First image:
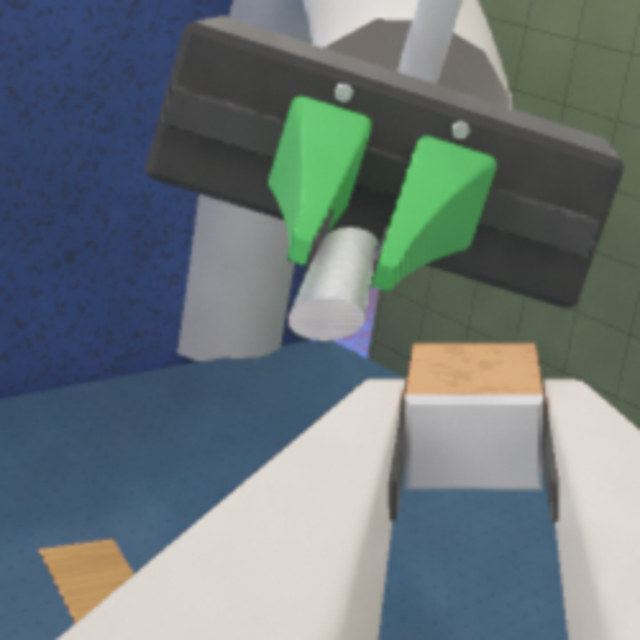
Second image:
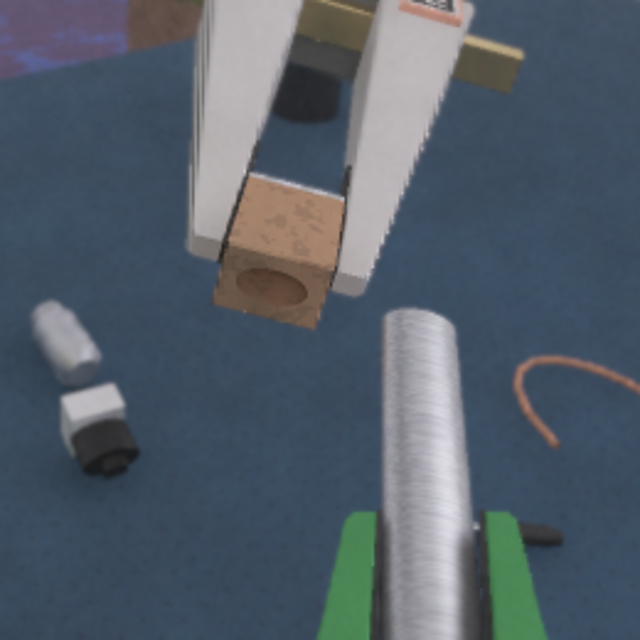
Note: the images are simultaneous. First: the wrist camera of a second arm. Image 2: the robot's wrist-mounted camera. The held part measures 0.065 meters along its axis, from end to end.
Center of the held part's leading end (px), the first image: [326, 319]
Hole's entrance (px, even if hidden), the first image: [474, 384]
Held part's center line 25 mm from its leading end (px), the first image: [336, 285]
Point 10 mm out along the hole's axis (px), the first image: [474, 363]
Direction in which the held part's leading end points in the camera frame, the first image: [0.05, 0.14, -0.99]
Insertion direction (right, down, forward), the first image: [0.00, 0.18, -0.98]
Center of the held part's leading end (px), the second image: [419, 327]
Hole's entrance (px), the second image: [272, 287]
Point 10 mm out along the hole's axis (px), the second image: [263, 324]
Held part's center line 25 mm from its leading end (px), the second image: [424, 450]
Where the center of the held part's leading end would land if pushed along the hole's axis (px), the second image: [419, 288]
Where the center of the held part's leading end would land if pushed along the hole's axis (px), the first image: [318, 338]
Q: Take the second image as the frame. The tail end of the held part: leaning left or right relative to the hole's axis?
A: Right
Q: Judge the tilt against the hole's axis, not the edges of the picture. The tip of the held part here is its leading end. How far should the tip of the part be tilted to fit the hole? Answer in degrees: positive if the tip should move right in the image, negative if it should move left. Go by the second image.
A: +2°
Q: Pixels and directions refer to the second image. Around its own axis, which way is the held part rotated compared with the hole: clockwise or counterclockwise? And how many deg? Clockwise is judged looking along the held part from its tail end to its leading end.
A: 2° clockwise
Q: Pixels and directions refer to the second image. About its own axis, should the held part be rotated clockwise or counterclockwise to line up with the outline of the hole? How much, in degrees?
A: 2° counterclockwise
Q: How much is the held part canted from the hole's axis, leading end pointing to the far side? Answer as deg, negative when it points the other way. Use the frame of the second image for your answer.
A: -3
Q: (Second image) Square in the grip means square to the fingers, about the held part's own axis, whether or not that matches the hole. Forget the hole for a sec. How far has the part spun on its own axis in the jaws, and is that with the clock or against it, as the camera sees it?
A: 20 degrees with the clock
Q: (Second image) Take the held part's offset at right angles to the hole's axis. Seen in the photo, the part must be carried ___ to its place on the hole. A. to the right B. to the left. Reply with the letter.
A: B
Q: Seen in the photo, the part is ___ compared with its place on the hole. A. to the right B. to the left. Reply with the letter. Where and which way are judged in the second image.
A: A
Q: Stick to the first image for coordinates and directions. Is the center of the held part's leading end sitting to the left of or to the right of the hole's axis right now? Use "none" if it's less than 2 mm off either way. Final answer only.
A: Left
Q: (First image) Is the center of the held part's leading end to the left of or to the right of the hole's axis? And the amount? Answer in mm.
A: 25 mm left
